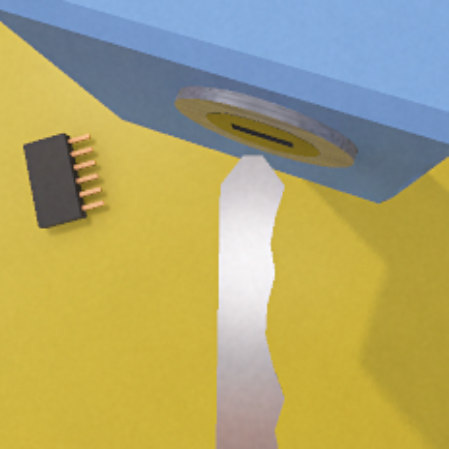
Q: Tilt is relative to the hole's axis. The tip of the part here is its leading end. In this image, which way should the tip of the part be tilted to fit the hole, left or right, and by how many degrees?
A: Right, 18 degrees
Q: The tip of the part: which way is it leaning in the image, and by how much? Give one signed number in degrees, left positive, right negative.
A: 18°
